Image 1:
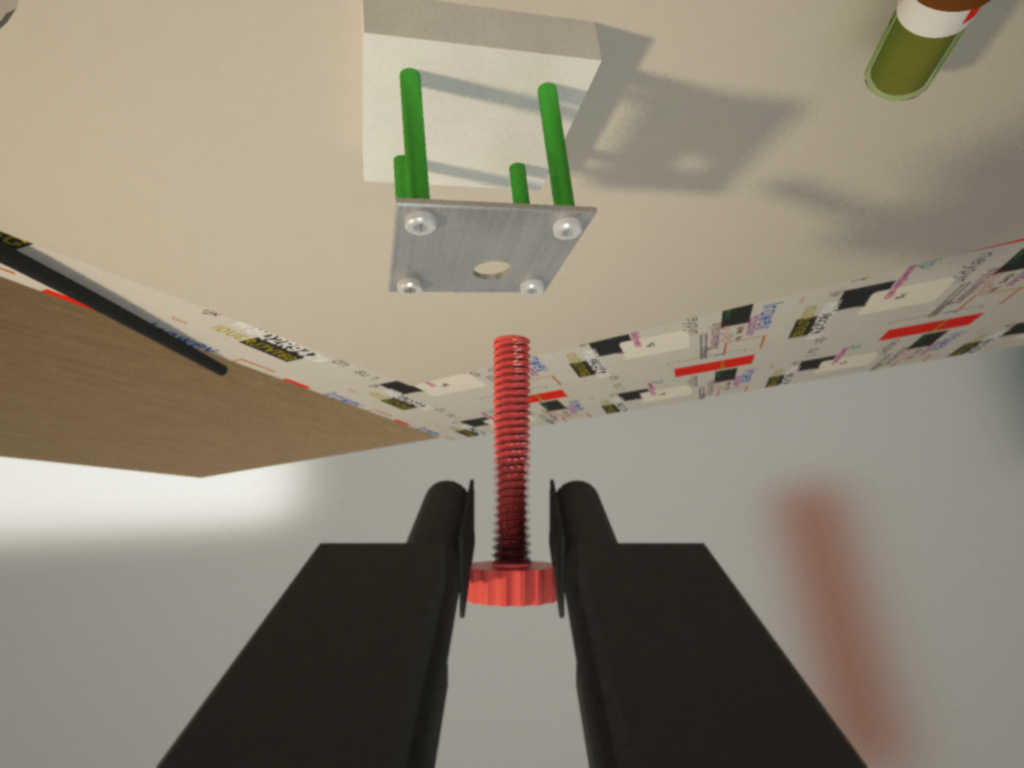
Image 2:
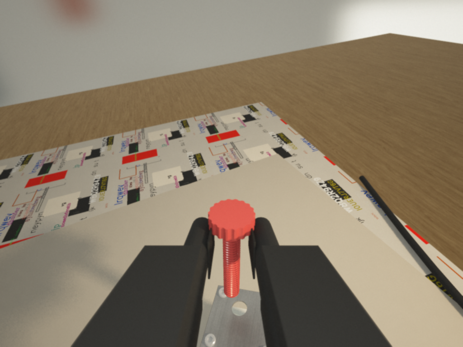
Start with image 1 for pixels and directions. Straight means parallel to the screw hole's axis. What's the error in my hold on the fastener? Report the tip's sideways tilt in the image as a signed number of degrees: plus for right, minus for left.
6°
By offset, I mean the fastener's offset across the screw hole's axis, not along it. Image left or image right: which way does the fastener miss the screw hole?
Image right
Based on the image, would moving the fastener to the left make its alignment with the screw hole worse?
No
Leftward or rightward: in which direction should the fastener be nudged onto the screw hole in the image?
Leftward
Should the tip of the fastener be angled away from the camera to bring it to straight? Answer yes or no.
yes
